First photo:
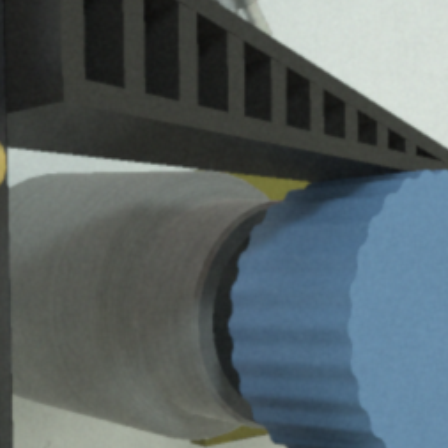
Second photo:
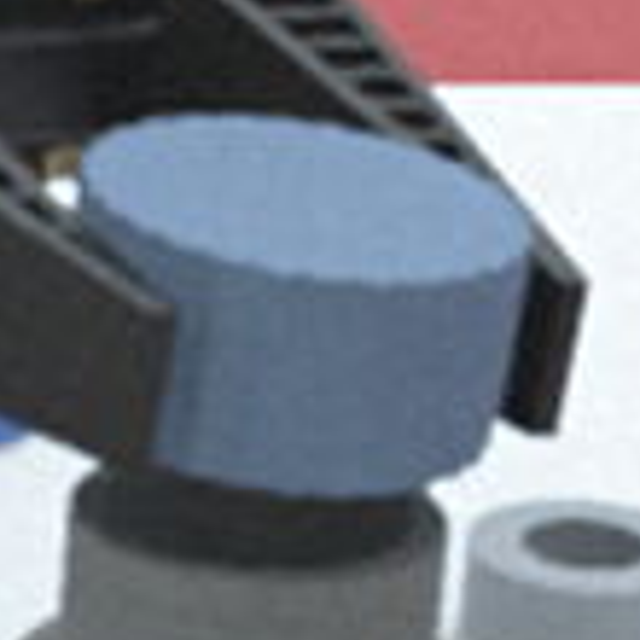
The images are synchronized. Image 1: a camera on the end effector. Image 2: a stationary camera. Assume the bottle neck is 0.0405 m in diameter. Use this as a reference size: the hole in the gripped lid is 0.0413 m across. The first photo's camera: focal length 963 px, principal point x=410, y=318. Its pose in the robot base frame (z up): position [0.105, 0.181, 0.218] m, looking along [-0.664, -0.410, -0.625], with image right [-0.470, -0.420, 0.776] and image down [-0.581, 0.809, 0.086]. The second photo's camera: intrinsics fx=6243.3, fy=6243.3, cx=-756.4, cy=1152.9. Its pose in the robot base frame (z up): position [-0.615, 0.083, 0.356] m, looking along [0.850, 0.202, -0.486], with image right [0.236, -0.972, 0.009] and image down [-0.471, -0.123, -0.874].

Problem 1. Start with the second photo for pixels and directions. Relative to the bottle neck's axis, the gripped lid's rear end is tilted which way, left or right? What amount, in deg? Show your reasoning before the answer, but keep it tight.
Leading end at x=266, y=405
20 mm back along its center line: x=301, y=226
If it were straight, that would be at x=283, y=224
The difference has a component of 17.4 px right
At about 9.8 px/mm, that's 17.4 / 9.8 = 1.8 mm
Its rear end leans asin(1.8 / 20) = 5° that way, so its leading end points left
Final answer: 5° right
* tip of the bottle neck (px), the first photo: x=286, y=316
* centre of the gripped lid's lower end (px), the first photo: x=333, y=322
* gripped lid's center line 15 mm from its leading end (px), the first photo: x=404, y=323
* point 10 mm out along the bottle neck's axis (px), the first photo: x=327, y=321
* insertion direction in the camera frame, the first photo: [-0.78, -0.09, 0.62]
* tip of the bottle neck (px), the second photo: x=258, y=507
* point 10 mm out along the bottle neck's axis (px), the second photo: x=266, y=419
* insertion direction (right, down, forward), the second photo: [-0.01, 0.87, 0.49]
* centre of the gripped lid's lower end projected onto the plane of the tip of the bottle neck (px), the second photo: x=256, y=507
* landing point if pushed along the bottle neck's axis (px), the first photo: x=285, y=316
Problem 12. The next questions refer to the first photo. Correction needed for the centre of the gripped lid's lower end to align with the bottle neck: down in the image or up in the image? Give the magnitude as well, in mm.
0.1 mm up
